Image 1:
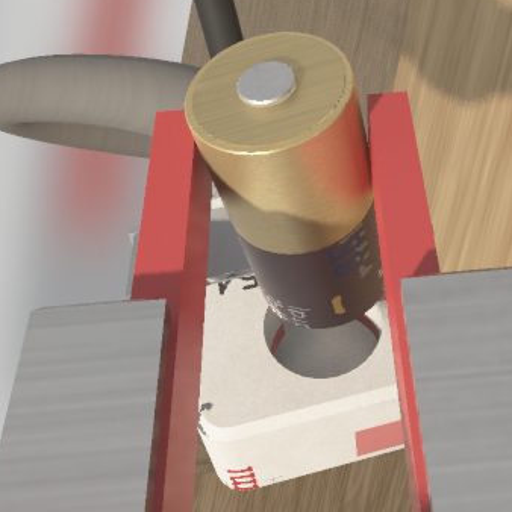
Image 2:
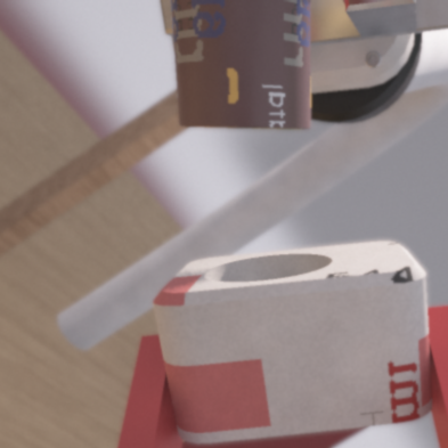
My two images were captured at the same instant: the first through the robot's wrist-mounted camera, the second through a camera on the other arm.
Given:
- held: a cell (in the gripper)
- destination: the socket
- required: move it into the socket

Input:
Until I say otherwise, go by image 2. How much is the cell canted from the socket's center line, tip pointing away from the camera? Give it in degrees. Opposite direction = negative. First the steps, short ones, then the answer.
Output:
Tip at (245, 128)
20 mm back along its center line: (242, 17)
If it were straight, that would be at (230, 18)
The difference has a component of 0.6 px nearer to the camera
At about 1.1 px/mm, that's 0.6 / 1.1 = 0.5 mm
Its rear end leans asin(0.5 / 20) = 1° that way, so its tip points further from the camera
So: +1

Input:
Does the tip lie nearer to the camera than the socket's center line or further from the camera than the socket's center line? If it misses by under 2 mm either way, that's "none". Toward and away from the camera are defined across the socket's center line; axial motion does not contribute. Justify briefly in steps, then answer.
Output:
Image 2: tip at (245, 128), socket at (268, 266)
Image 1: tip at (325, 269), socket at (322, 322)
Let g be the gap along the axis, d the offset away from image 2's camera, and s the offset to the right in image 2
s ≈ -0.9 mm
In image 2 it looks 27.9 mm out along the axis: 0.98 g + 0.19 d = 27.9
In image 1 it looks 9.8 mm out along the axis: 0.5 g - 0.85 d - 0.18 s = 9.8
Solving: g = 27.5 mm, d = 4.9 mm
So: Further

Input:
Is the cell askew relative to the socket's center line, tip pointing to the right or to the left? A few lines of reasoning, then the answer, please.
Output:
Tip at (245, 128)
20 mm back along its center line: (242, 17)
If it were straight, that would be at (230, 18)
The difference has a component of 11.4 px to the right
At about 5.29 px/mm, that's 11.4 / 5.29 = 2.2 mm
Its rear end leans asin(2.2 / 20) = 6° that way, so its tip points to the left
So: Left

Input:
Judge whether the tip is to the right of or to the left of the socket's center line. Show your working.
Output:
Tip at (245, 128), socket at (268, 266)
Gap along the axis ≈ 27.4 mm
Pushed straight in, it lands at (263, 262)
Its miss has a component of 4.2 px to the left
Scale that way ≈ 4.75 px/mm
Offset = 4.2 / 4.75 = 0.9 mm
So: Left
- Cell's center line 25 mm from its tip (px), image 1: (300, 190)
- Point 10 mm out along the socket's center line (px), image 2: (262, 218)
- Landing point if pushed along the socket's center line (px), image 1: (333, 339)
